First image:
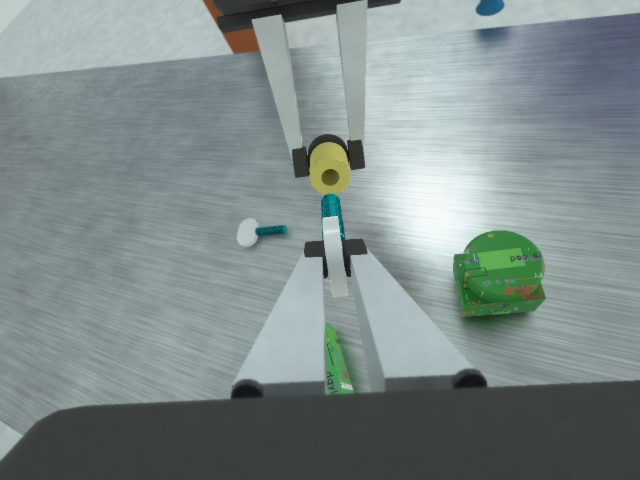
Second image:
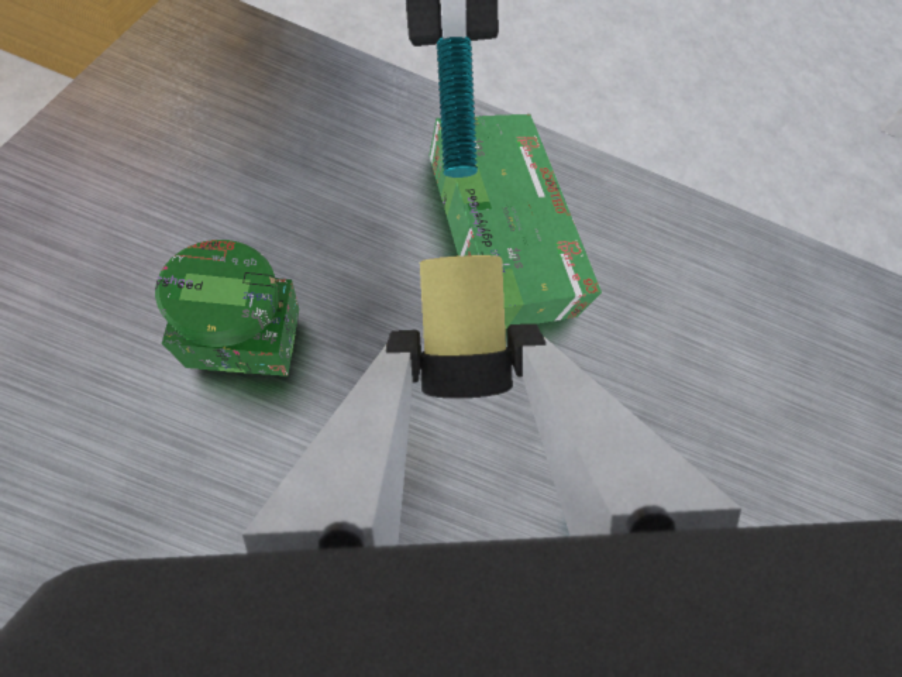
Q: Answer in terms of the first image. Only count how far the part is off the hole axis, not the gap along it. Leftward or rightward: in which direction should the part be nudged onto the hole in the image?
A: Rightward

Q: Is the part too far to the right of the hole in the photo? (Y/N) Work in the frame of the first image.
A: N

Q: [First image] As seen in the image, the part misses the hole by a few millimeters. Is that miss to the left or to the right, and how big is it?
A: To the left, 1.1 mm

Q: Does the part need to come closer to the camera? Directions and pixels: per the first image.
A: Yes.
